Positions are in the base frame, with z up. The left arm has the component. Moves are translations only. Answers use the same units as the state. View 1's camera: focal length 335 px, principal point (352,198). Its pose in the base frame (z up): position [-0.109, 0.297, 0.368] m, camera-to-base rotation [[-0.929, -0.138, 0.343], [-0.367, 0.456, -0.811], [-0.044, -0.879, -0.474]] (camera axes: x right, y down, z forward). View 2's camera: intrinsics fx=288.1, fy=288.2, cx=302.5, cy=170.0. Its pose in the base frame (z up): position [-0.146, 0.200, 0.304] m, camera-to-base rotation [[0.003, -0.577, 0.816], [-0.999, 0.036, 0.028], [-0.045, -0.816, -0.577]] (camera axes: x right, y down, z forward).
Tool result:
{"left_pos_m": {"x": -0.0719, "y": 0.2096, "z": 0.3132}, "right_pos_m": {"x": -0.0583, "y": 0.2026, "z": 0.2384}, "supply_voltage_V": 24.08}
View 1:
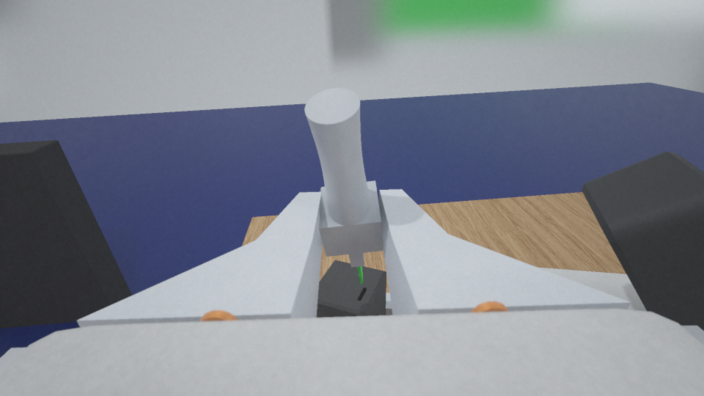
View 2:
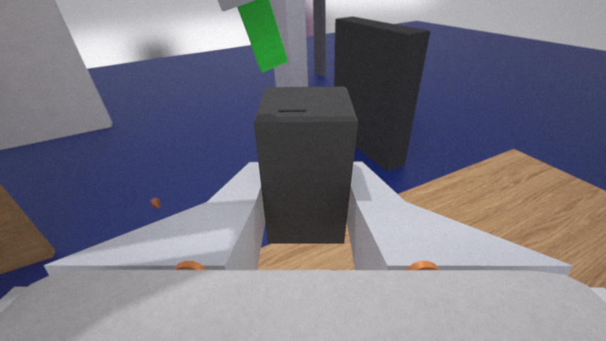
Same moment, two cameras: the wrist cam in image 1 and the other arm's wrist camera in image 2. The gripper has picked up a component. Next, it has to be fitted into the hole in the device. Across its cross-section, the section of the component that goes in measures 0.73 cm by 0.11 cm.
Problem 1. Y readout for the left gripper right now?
0.2096
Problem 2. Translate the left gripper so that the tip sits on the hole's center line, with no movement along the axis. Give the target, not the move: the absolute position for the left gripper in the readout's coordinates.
{"x": -0.0707, "y": 0.2058, "z": 0.3131}
